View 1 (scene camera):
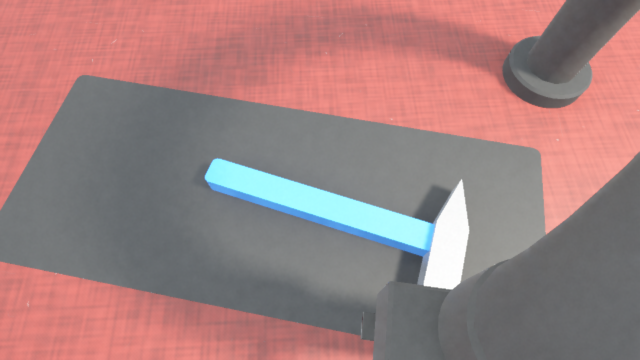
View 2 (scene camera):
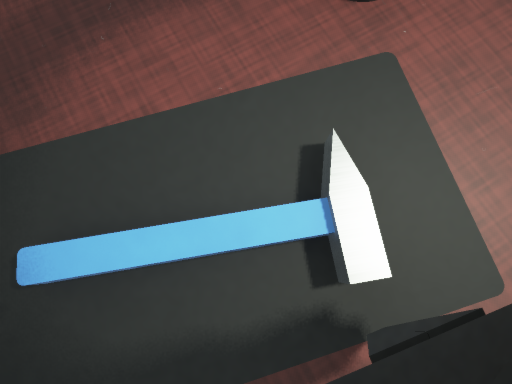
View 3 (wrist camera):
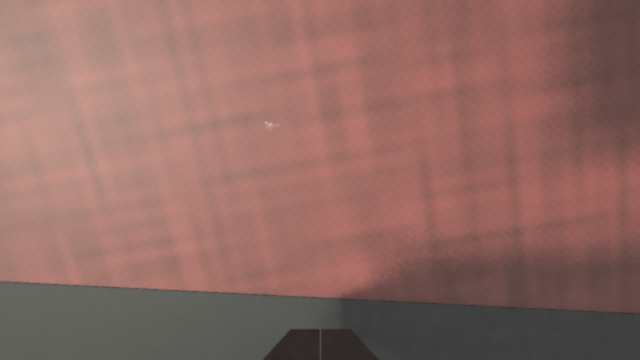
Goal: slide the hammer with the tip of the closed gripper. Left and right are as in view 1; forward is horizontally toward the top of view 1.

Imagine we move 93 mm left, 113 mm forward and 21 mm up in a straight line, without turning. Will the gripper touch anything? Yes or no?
No
